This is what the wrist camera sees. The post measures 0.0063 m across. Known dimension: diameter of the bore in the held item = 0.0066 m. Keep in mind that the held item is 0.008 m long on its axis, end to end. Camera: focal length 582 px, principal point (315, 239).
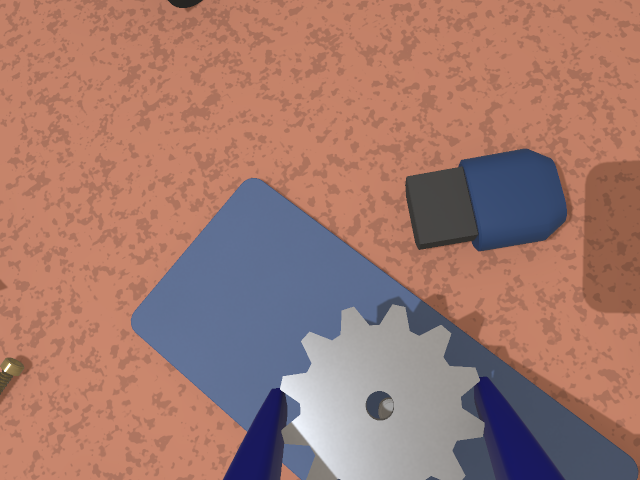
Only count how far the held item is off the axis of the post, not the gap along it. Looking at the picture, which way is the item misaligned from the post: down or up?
Up
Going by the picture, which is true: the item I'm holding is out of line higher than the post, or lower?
higher
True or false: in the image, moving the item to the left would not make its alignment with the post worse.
False
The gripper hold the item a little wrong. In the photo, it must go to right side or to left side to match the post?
Right side
